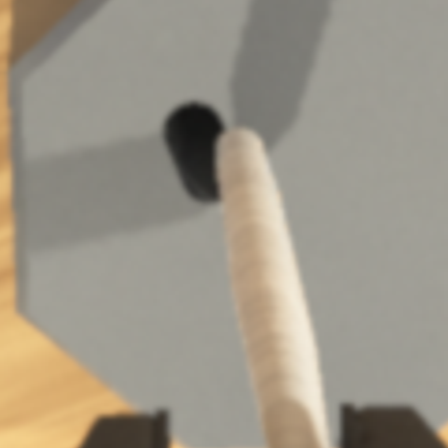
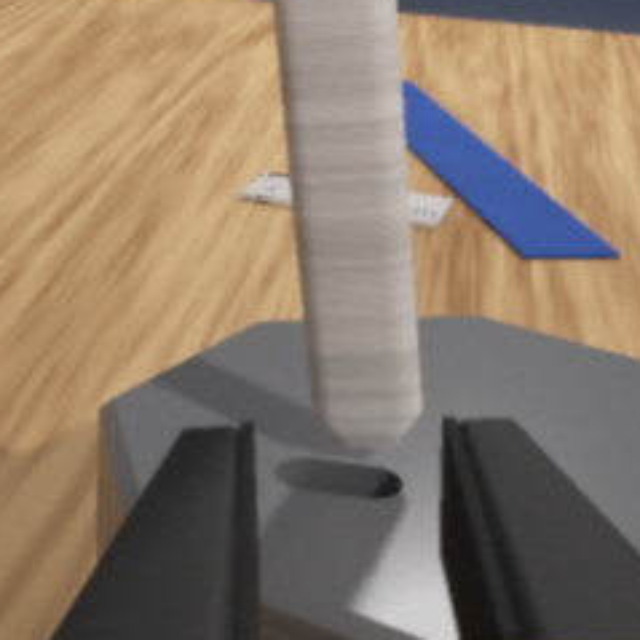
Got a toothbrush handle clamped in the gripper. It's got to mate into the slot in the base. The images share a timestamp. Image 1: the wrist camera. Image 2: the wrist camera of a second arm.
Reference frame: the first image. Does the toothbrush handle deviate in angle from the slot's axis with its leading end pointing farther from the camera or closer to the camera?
Farther
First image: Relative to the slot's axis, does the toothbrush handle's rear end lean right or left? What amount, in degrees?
1.4 degrees left
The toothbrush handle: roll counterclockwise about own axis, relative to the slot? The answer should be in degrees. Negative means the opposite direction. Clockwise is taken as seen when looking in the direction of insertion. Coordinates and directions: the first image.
-0.9
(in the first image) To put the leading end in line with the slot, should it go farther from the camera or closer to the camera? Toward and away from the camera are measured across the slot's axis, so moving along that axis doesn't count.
Closer
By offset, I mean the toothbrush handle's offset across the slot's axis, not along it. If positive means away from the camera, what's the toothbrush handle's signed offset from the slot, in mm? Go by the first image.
+2.2 mm
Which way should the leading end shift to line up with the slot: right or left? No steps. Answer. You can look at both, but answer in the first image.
Left
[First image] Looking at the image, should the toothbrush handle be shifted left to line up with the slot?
Yes
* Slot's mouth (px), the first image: (202,153)
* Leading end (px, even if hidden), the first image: (246,167)
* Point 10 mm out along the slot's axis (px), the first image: (208,184)
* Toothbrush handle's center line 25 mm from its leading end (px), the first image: (256,225)
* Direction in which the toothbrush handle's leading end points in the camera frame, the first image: [-0.03, -0.44, 0.90]
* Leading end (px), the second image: (369,440)
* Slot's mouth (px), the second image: (338,477)
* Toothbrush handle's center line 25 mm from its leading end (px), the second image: (354,251)
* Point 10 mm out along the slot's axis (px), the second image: (345,405)
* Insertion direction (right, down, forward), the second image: [-0.07, 0.90, 0.44]
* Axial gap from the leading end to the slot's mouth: 3.1 mm
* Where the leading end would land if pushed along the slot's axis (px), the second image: (367,462)
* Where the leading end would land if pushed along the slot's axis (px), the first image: (244,158)
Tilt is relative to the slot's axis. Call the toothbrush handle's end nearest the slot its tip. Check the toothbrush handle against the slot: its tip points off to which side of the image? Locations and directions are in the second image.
Right
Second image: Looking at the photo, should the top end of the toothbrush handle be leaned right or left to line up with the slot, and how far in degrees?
Right, 9.3°
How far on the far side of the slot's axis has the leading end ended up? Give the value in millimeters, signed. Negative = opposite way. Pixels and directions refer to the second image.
5.0
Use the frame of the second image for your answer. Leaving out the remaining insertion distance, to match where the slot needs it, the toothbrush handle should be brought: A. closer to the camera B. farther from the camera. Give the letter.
A
